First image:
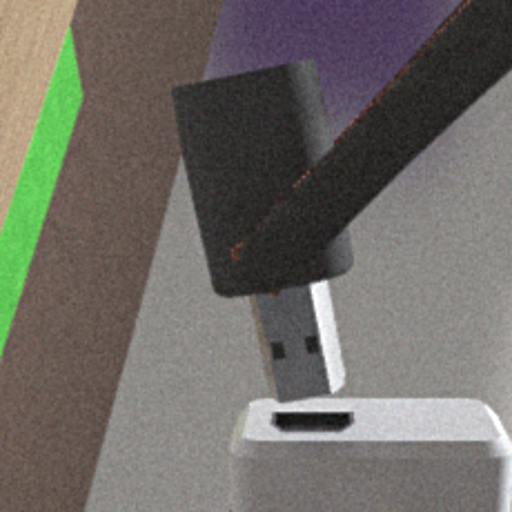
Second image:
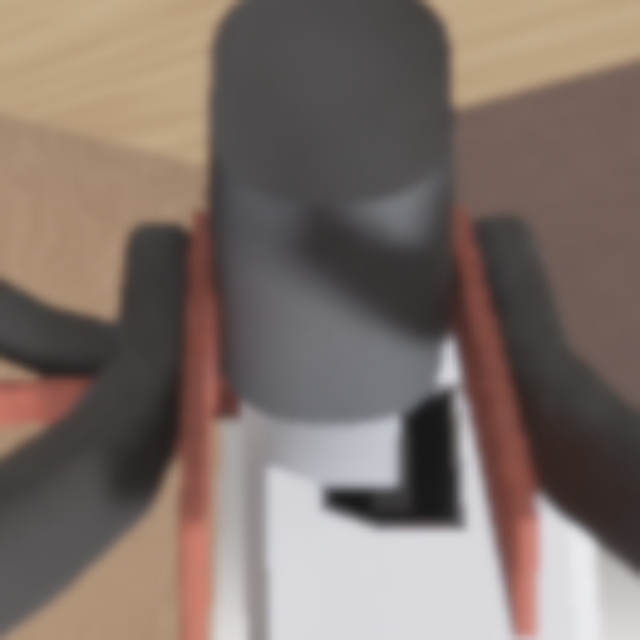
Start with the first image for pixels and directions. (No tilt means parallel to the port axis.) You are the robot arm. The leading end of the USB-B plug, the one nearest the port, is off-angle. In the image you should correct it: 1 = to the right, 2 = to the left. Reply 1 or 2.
2
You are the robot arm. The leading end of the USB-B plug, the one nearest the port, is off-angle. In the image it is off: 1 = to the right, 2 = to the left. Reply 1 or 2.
1
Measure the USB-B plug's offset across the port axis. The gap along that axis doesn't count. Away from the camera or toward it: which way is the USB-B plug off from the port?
toward
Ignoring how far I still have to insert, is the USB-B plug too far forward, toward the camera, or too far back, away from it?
It's too far forward.
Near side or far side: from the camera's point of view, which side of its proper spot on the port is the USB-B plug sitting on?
Near side
